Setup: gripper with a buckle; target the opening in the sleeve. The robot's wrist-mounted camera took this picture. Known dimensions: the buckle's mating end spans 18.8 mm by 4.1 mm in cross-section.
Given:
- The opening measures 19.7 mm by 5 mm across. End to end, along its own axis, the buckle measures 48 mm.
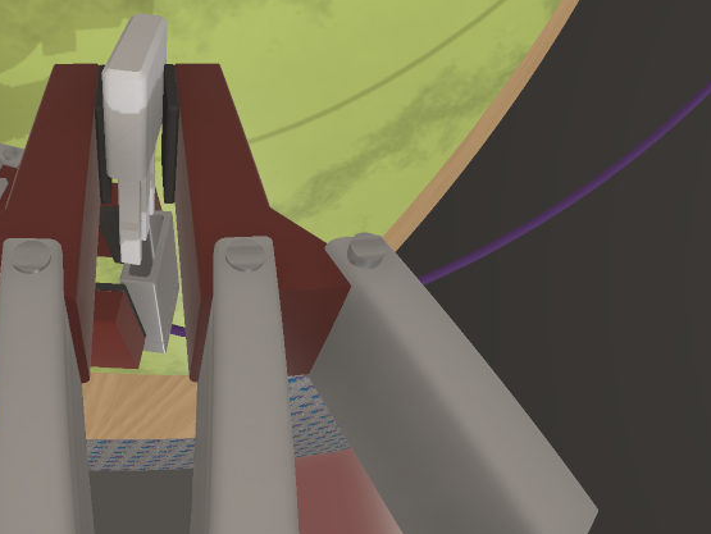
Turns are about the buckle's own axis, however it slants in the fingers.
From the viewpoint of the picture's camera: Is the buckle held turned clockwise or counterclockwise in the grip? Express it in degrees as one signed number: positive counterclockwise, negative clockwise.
-12
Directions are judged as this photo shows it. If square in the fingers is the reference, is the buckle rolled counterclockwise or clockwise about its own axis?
Clockwise
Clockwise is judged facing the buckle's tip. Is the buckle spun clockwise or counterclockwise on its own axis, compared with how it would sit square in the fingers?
Counterclockwise
